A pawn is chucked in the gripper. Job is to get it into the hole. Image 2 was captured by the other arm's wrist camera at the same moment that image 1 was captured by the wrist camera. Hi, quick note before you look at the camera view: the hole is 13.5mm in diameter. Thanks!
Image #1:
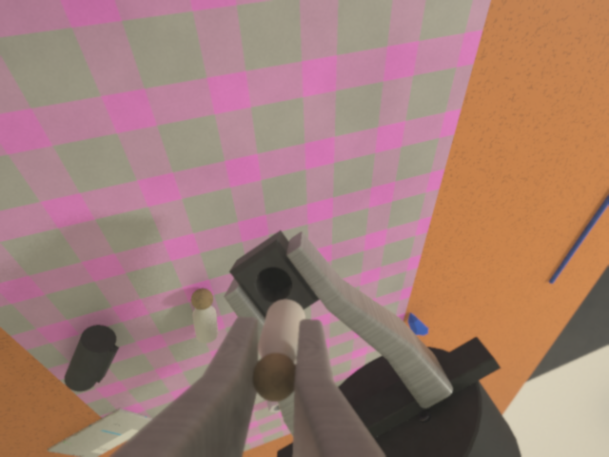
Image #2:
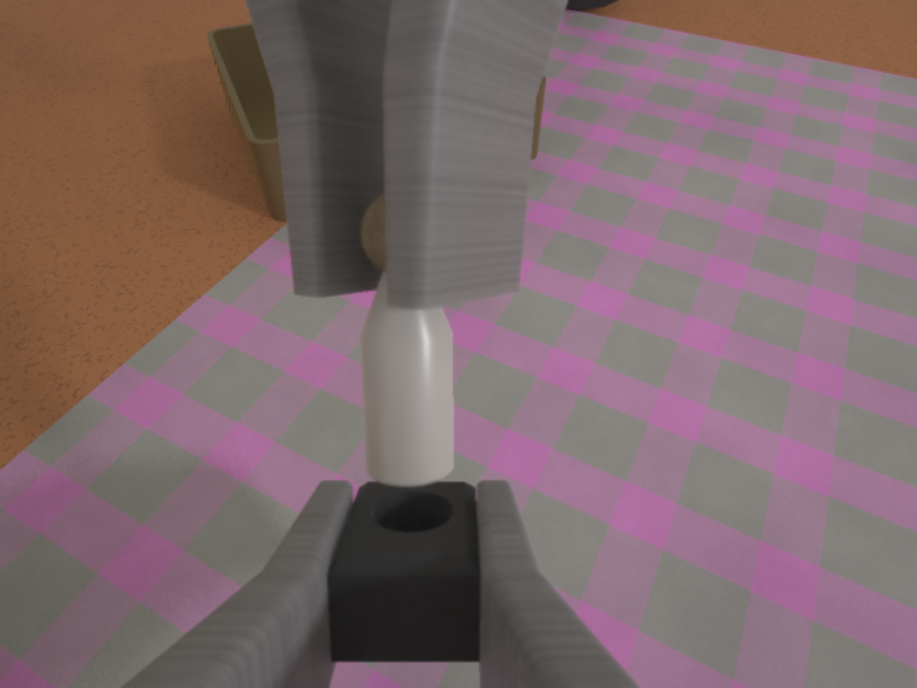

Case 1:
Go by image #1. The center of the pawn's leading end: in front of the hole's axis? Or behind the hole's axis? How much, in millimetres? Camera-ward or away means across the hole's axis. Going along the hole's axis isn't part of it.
5.6 mm behind
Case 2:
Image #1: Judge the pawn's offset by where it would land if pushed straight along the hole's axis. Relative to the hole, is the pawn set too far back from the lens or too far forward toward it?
Too far back from the lens, 5.6 mm.
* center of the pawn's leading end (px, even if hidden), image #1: (286, 316)
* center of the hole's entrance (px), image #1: (273, 284)
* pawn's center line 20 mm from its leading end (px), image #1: (280, 348)
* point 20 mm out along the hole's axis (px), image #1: (266, 308)
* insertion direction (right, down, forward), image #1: [0.03, -0.23, 0.97]
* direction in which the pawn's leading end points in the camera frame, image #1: [0.03, -0.23, 0.97]
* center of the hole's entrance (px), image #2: (412, 510)
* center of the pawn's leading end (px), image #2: (409, 468)
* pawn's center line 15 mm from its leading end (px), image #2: (407, 368)
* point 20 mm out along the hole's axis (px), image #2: (410, 393)
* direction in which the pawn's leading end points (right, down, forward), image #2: [0.01, 0.98, 0.21]
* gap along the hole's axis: 11.2 mm
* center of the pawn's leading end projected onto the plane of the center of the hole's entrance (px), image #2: (411, 538)
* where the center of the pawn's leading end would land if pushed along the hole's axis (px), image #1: (288, 302)
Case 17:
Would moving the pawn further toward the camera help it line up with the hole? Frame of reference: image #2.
No
